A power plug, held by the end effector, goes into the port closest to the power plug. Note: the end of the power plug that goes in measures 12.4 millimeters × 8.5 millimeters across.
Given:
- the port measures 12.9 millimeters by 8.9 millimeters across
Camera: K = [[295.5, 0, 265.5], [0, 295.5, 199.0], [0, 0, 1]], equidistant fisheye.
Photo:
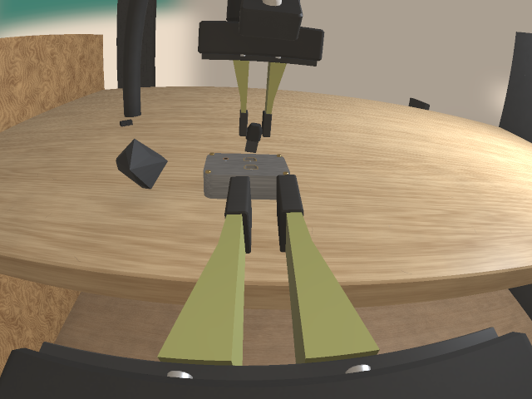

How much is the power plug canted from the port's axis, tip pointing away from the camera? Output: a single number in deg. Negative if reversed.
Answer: 12.1
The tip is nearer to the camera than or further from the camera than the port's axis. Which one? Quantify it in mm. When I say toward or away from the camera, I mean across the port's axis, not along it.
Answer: Can't tell exactly from this view: somewhere between 11.0 mm nearer and 2.0 mm further. I'd look again from closer, or from another side.
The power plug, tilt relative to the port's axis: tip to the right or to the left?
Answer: Left
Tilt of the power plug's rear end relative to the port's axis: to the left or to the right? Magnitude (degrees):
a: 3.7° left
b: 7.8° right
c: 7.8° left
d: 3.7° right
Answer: b
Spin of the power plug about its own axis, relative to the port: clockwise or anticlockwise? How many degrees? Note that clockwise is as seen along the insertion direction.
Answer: Hard to tell from this view: somewhere between 6.0° clockwise and 36.0° anticlockwise. I'd look again from closer, or from another side.
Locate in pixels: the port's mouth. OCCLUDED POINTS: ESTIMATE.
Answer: (249, 159)
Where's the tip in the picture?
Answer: (250, 150)
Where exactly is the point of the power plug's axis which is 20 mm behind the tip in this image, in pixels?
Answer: (253, 134)
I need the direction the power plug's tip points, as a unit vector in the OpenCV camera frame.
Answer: [-0.21, 0.74, 0.63]
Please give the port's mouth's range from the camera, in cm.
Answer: 33.4 cm
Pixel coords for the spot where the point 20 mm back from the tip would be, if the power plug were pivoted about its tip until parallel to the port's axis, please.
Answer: (251, 133)
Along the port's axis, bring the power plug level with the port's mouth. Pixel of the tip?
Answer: (249, 159)
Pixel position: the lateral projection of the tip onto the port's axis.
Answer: (250, 150)
